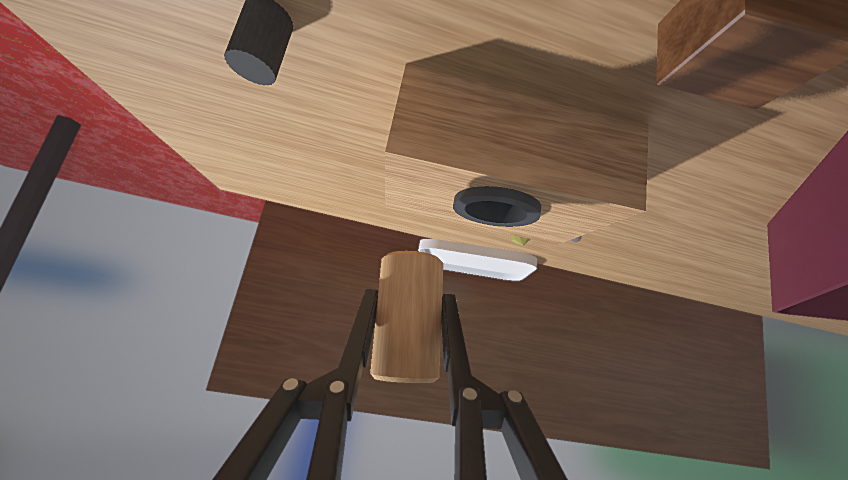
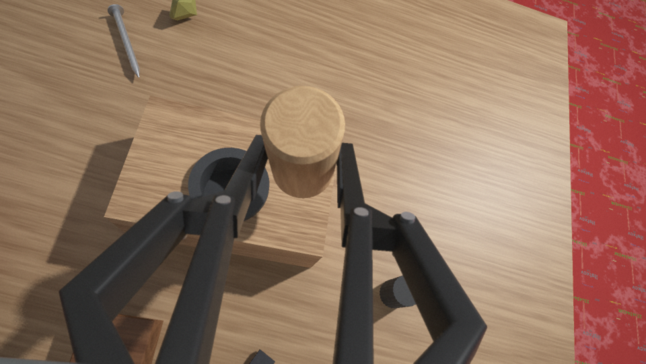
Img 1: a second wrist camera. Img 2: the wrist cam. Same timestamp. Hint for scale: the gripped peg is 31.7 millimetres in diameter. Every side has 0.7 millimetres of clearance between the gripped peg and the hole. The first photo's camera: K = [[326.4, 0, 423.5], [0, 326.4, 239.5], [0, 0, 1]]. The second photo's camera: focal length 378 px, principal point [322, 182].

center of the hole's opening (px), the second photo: [229, 183]

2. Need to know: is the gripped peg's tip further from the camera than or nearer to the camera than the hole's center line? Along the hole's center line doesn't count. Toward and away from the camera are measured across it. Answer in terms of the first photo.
nearer
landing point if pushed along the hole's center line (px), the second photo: [295, 190]
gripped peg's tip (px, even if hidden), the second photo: [303, 169]

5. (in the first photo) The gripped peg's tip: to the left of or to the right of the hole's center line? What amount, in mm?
left, 38 mm

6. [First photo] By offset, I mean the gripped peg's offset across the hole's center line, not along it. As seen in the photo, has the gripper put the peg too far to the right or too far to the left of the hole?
It has put it too far to the left.
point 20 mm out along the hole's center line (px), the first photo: [490, 249]
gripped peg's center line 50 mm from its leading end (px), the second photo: [302, 130]
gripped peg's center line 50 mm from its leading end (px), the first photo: [405, 361]
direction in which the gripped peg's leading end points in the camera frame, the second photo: [-0.05, 0.27, 0.96]

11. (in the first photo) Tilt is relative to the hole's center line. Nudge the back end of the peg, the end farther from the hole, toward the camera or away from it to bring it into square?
Away from it

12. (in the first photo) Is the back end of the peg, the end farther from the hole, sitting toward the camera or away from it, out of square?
Toward the camera
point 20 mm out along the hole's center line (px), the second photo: [227, 170]
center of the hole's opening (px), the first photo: [495, 213]
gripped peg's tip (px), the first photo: [412, 258]

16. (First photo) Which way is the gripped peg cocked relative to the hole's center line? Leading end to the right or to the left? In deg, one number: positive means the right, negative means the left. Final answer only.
-7.7

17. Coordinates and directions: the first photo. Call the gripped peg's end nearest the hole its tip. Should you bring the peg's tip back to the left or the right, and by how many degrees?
The right, 7.7°
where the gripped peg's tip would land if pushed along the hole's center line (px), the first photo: [424, 200]
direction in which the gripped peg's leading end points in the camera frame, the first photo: [0.05, -0.95, 0.32]
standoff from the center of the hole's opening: 32 mm

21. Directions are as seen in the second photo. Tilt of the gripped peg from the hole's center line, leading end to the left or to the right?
right

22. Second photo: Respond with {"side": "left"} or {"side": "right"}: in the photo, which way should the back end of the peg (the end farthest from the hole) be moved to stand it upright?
{"side": "right"}
